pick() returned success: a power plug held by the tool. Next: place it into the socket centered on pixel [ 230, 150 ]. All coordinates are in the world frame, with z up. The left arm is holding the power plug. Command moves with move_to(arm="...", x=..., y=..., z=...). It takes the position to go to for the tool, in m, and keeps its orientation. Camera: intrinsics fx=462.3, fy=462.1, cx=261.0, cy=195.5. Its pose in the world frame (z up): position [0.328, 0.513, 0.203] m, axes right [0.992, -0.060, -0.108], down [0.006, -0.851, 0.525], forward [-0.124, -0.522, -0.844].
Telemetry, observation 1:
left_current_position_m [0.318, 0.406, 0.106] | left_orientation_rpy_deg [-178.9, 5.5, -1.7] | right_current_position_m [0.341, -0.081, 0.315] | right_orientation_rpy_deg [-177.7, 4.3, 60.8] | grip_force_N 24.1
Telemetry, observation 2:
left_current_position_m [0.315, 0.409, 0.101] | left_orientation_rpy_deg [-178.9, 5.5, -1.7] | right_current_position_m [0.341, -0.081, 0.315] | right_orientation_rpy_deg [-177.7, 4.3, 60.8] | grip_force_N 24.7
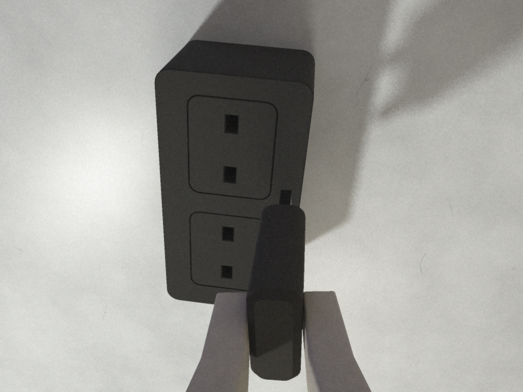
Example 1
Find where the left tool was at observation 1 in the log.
[0.318, 0.406, 0.106]
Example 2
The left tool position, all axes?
[0.315, 0.409, 0.101]
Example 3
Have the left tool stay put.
move_to(arm="left", x=0.315, y=0.409, z=0.101)
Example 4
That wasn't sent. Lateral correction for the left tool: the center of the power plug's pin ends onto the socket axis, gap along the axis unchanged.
move_to(arm="left", x=0.293, y=0.434, z=0.101)
